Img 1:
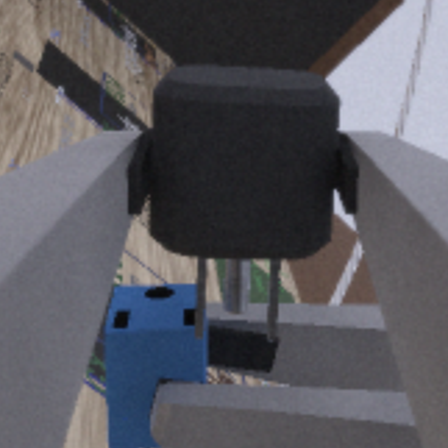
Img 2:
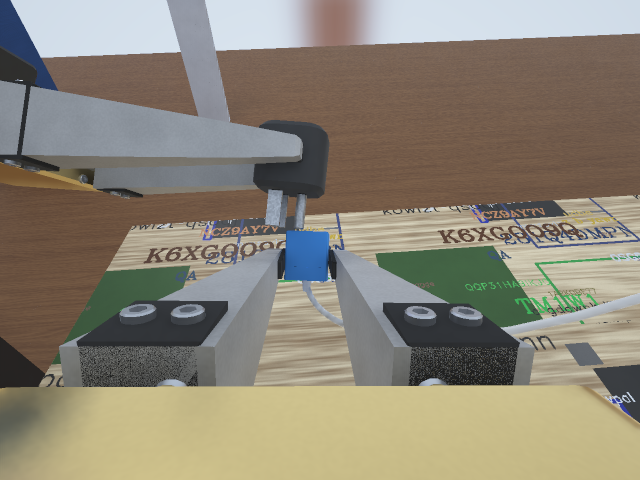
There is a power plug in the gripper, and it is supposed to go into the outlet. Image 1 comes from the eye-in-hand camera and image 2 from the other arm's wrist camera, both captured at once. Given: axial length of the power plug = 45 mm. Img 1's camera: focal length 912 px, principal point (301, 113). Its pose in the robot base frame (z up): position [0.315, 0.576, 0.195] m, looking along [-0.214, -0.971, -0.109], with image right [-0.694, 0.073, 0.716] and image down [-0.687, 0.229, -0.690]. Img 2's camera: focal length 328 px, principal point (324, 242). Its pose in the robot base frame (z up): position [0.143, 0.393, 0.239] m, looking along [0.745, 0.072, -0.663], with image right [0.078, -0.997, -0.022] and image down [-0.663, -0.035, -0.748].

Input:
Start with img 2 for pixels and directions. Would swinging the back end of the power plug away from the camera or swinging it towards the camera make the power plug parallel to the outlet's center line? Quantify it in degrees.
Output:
away, 3.2°
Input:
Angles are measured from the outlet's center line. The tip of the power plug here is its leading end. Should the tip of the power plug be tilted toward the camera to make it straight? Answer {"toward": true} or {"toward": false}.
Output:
{"toward": true}
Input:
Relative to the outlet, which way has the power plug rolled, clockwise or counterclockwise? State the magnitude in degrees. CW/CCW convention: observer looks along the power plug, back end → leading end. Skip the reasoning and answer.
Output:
clockwise, 2.1°
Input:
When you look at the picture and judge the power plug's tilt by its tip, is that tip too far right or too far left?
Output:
The tip is too far left.
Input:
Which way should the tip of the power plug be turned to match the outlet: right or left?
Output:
Right
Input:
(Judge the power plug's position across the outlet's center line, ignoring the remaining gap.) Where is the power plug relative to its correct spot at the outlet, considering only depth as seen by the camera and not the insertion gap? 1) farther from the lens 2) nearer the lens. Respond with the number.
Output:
2
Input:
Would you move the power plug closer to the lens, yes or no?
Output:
No
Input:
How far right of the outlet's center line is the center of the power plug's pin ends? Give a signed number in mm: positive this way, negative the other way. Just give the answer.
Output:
-11.1
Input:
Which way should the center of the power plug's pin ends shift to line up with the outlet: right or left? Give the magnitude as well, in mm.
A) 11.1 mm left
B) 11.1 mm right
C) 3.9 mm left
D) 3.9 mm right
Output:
B
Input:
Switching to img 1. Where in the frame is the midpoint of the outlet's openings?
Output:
(157, 305)
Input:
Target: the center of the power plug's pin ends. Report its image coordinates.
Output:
(235, 322)
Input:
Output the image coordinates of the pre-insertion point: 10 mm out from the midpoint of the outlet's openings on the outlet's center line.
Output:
(156, 256)
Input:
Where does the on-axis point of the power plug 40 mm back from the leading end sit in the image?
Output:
(246, 106)
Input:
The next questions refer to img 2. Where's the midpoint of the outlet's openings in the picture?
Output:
(308, 232)
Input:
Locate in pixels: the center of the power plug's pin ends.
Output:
(286, 227)
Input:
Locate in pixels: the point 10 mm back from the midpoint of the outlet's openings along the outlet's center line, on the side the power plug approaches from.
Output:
(309, 213)
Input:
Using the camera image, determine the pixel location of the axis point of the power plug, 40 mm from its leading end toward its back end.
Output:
(294, 143)
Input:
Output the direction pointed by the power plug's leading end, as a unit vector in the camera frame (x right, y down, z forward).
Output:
[-0.10, 0.99, 0.00]
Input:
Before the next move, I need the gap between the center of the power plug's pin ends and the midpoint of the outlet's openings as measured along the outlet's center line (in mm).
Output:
0.7 mm
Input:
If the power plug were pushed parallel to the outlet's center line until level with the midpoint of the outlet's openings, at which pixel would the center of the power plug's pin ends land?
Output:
(286, 229)
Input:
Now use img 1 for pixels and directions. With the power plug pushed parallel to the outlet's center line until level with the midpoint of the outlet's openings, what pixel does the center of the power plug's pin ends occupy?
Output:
(235, 325)
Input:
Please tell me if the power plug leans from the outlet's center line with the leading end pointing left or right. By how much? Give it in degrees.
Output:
left, 2.9°
